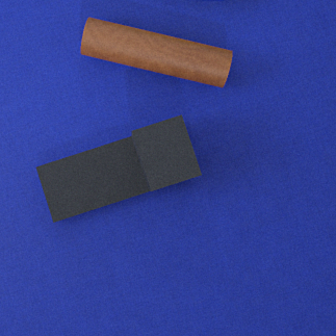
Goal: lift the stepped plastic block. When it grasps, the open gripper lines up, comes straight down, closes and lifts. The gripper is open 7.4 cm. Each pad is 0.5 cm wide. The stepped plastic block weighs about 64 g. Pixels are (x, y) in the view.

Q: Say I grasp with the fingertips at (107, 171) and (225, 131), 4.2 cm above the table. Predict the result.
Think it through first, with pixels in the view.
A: Way in: clear.
Between the pads: nothing. They close 0.3 cm short of it.
Answer: The fingers miss it, and close on air.
